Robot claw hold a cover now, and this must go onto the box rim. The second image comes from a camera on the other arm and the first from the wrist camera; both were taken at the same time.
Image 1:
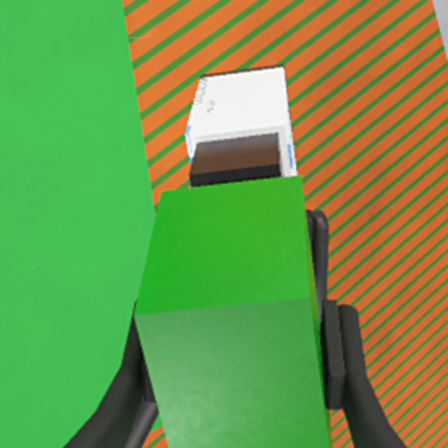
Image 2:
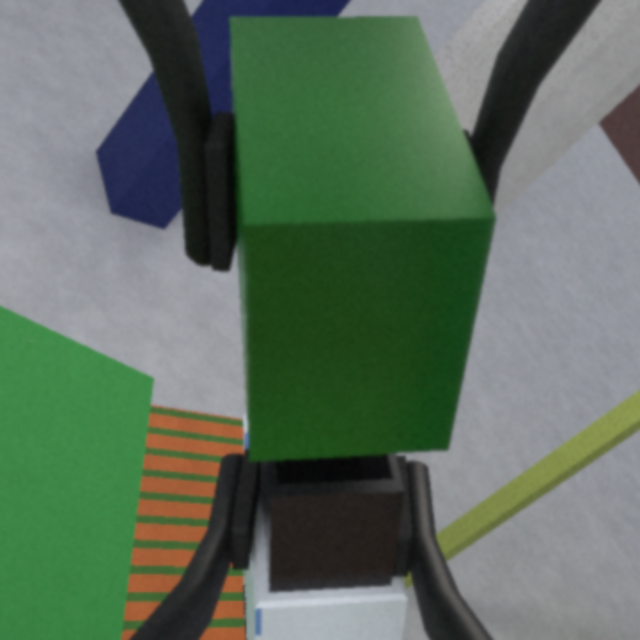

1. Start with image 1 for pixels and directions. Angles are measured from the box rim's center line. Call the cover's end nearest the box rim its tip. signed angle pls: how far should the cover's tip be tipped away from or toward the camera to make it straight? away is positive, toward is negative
+7°
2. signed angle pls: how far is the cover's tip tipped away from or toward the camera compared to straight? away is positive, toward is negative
-7°
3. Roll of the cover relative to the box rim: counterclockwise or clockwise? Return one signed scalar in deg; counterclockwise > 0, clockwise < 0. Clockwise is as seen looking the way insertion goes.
0
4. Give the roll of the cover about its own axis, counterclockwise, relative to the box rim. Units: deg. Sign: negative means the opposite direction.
0
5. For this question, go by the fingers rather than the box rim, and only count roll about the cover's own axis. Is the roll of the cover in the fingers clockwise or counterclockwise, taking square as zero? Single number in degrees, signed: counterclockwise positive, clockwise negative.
10
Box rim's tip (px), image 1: (247, 255)
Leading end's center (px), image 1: (248, 285)
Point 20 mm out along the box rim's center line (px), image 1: (245, 307)
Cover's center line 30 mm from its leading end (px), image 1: (244, 401)
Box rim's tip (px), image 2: (322, 402)
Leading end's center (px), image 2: (330, 333)
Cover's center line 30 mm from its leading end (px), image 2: (342, 140)
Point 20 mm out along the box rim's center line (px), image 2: (329, 283)
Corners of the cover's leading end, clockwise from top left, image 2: (236, 238), (392, 234), (448, 452), (249, 463)
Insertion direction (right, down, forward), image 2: [-0.05, 0.80, 0.59]
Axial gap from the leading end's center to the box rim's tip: 12.0 mm
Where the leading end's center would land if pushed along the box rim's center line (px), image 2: (326, 401)
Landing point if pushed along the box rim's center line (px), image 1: (250, 255)
